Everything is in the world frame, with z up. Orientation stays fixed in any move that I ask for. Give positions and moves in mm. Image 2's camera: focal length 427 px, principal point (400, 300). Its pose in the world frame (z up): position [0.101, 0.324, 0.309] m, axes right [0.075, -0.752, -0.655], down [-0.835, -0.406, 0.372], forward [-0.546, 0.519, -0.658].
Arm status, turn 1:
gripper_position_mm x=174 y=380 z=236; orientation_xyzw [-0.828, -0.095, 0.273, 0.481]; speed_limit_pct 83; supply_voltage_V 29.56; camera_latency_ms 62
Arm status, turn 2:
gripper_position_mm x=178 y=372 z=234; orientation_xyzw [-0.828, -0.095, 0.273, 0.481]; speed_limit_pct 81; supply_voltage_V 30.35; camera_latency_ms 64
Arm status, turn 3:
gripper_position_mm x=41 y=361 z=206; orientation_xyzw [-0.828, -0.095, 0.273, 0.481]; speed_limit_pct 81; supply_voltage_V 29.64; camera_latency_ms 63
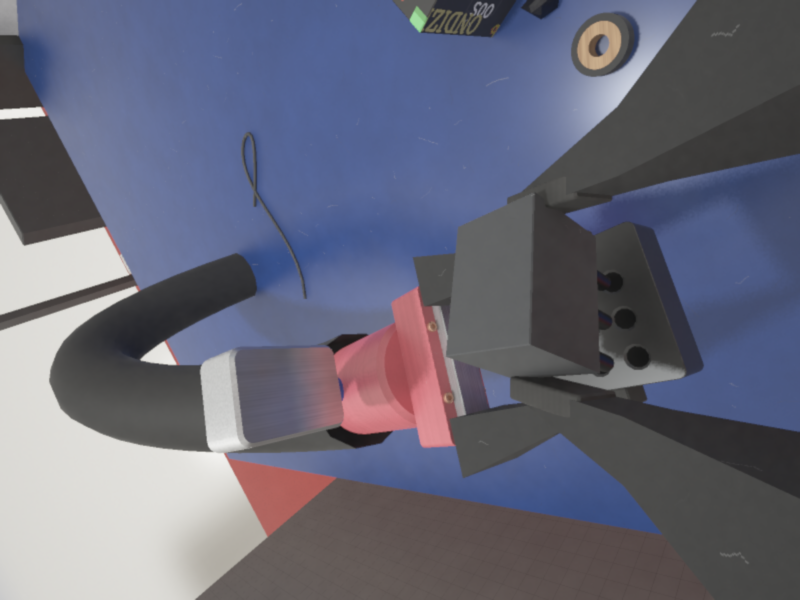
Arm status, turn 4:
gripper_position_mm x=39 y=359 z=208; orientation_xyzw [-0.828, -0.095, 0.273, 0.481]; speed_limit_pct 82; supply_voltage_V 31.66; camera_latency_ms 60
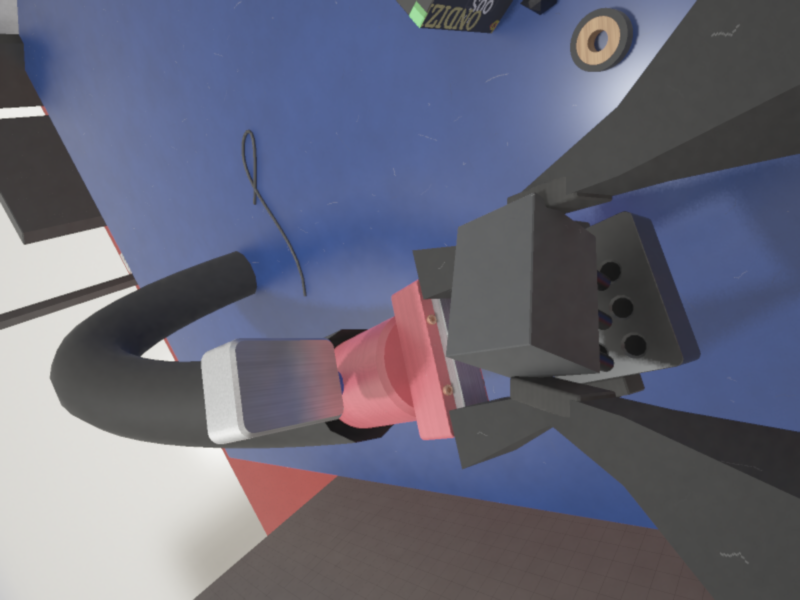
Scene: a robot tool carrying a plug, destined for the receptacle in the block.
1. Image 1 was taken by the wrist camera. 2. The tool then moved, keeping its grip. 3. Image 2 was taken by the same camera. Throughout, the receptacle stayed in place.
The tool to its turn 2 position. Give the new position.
x=178 y=372 z=234

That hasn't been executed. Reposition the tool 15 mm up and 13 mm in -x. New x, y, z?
x=26 y=359 z=223
